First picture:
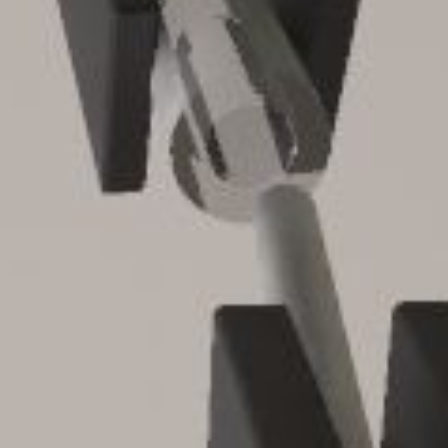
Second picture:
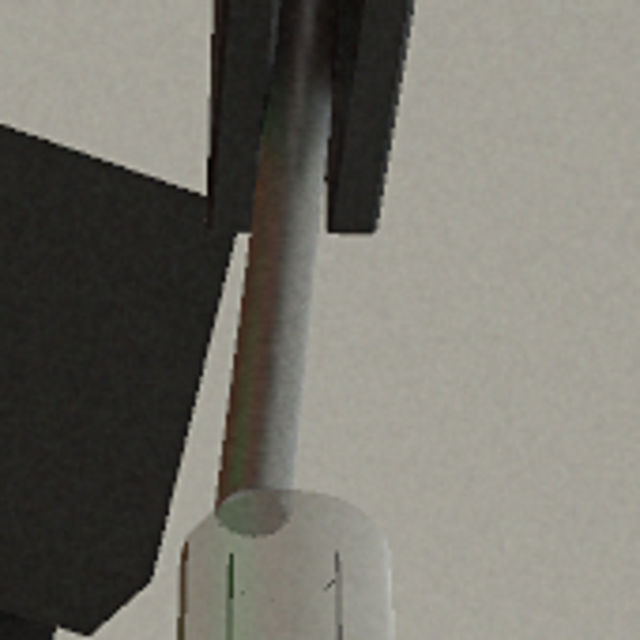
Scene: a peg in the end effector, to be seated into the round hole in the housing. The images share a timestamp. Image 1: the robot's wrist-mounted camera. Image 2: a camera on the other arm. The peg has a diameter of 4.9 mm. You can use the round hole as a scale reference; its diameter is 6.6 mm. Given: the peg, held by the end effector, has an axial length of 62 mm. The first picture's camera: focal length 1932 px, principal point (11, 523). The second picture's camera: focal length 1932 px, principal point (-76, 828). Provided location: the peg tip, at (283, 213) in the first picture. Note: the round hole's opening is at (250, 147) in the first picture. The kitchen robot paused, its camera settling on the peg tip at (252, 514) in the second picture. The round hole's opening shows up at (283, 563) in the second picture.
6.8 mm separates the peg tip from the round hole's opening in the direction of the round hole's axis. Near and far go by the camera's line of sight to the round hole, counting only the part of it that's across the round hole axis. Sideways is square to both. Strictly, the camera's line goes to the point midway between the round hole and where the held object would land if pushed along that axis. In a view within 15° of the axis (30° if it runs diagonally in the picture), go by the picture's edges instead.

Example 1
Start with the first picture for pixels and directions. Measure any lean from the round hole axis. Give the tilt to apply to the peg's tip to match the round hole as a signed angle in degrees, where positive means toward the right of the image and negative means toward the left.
-4.0°
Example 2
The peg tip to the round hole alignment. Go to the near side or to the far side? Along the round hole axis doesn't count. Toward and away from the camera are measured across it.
Near side
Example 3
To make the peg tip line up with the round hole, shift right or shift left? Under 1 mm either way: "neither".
neither
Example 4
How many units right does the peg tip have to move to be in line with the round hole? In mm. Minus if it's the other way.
-0.4
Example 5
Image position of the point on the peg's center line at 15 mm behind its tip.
(299, 293)
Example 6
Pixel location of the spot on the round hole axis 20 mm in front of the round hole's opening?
(289, 244)
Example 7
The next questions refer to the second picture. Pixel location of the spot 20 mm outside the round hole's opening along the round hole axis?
(282, 340)
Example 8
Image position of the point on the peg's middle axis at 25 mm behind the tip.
(281, 260)
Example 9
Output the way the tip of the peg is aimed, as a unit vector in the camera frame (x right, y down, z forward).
[-0.18, 0.81, -0.56]
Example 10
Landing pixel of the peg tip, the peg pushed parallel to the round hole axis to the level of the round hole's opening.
(251, 594)
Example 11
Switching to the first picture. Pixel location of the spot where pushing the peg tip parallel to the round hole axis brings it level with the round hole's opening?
(270, 182)
